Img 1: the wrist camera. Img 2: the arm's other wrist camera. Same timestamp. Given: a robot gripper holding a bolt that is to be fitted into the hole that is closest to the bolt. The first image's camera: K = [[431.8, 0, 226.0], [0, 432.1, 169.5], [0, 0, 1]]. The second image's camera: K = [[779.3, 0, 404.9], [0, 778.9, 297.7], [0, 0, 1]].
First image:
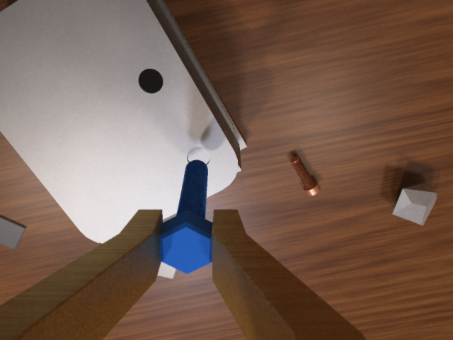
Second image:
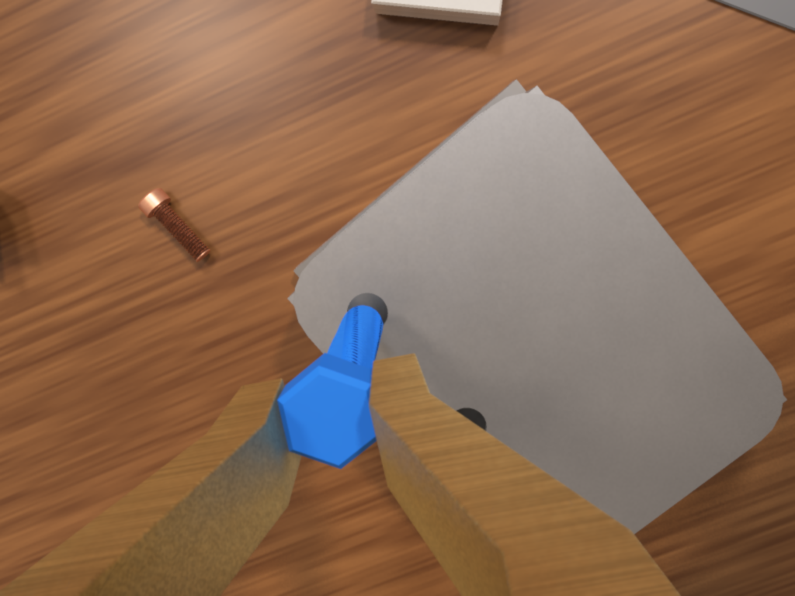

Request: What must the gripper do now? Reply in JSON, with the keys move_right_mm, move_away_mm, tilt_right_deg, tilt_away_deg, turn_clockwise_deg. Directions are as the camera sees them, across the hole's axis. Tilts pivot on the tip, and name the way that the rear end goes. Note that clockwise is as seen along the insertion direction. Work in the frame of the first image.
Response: {"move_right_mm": -0.1, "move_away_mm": -0.1, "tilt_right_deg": -1, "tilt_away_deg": 2, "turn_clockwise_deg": 0}
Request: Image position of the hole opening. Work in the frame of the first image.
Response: (198, 157)
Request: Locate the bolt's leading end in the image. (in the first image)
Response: (196, 169)
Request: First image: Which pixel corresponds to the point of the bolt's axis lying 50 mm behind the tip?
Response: (189, 228)
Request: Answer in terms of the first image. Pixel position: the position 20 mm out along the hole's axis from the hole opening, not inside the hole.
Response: (195, 175)
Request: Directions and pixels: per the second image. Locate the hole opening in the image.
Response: (367, 313)
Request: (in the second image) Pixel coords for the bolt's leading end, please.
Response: (362, 324)
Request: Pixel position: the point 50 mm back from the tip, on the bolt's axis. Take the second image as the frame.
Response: (338, 393)
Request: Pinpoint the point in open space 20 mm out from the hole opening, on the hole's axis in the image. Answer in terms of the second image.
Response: (361, 330)
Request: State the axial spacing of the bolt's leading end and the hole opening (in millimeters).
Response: 13.8 mm
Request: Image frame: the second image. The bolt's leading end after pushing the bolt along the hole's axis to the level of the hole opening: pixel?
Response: (366, 312)
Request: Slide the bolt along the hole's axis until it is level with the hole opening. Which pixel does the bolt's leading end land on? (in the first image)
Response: (198, 157)
